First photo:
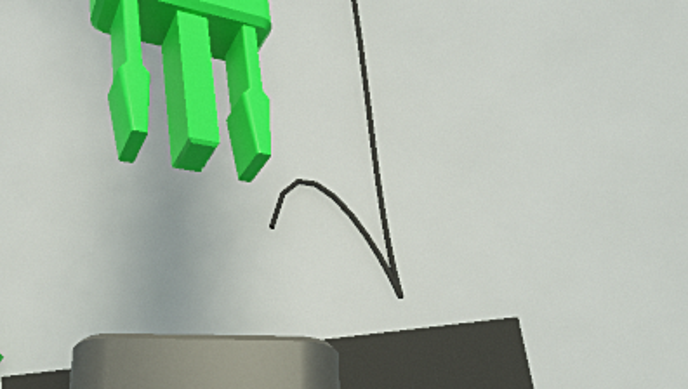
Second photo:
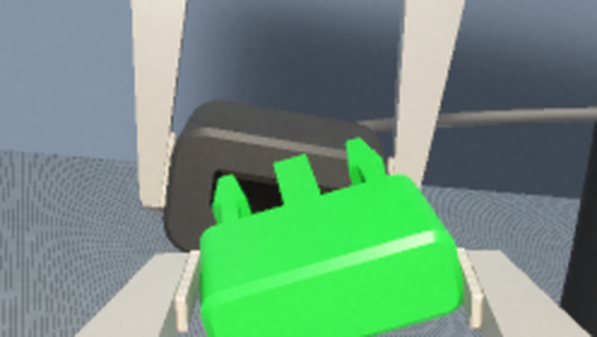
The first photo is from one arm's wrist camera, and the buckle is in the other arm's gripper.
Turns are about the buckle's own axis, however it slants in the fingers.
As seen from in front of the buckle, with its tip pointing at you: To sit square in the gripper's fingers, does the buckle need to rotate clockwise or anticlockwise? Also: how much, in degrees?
anticlockwise, 14°
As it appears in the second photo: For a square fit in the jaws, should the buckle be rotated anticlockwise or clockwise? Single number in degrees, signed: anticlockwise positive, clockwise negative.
-14
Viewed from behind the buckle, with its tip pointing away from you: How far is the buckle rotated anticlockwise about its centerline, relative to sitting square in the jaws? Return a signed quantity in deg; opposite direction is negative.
14
